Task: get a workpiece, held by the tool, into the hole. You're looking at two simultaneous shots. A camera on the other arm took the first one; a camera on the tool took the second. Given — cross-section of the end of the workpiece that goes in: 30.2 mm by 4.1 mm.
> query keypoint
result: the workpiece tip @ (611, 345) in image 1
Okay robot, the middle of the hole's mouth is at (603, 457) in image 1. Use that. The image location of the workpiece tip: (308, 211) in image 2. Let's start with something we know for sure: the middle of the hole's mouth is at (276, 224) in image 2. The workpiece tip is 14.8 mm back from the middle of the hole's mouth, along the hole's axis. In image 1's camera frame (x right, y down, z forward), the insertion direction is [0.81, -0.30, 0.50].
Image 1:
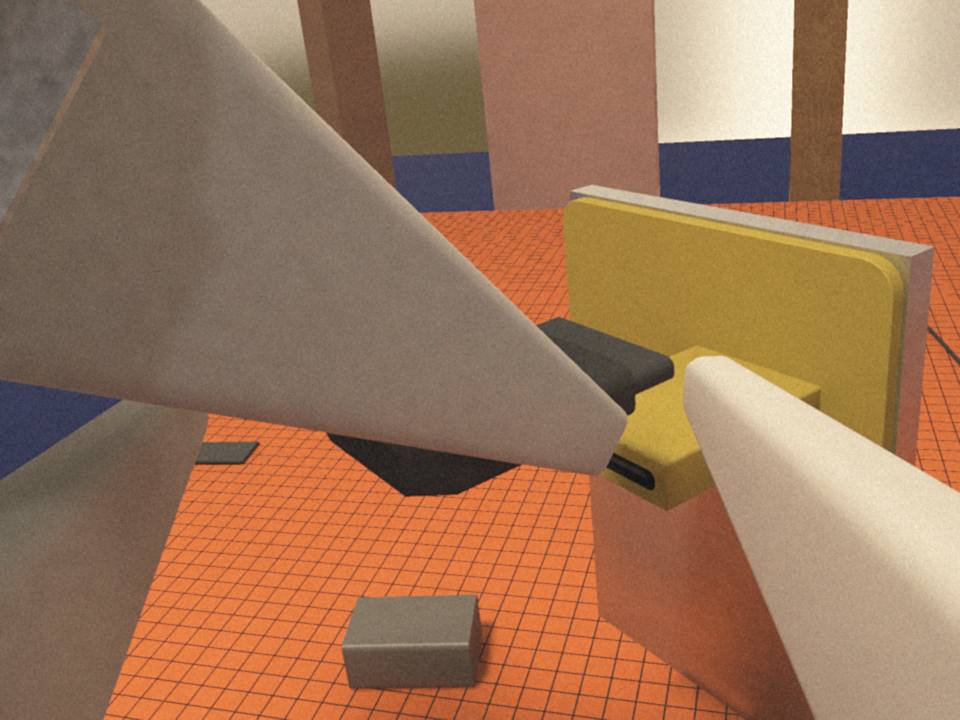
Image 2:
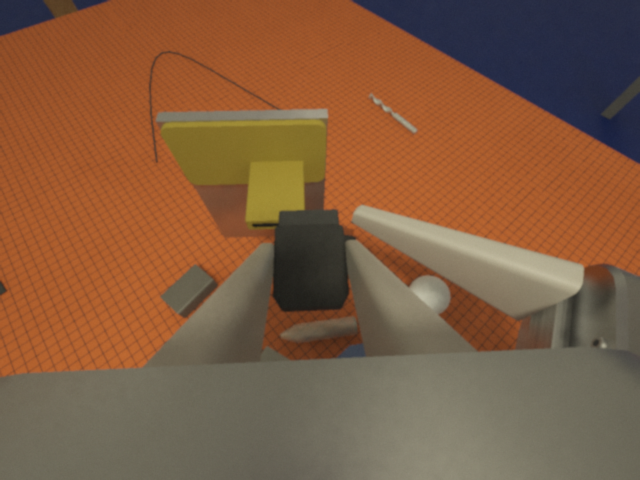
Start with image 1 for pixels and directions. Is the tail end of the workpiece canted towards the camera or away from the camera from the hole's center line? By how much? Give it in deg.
0°
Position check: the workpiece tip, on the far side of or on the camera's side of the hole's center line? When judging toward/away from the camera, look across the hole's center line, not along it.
camera's side
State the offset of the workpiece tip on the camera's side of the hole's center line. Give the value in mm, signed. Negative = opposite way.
+38.0
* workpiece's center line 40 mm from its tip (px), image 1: (418, 424)
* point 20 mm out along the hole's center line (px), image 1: (530, 491)
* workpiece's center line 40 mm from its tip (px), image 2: (311, 287)
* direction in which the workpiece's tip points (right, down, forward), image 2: [-0.04, -0.89, 0.46]
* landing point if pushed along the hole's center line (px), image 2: (307, 188)
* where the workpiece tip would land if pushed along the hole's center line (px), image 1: (672, 321)
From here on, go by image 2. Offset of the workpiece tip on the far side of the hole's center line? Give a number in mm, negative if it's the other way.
-38.2
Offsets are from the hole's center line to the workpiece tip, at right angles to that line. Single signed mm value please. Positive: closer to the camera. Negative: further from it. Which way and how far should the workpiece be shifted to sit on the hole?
-38.2
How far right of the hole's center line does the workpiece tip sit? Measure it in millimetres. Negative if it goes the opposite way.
+18.4
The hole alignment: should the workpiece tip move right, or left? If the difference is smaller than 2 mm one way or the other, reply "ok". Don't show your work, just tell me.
left
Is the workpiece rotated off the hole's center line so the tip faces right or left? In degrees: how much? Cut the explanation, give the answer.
0°
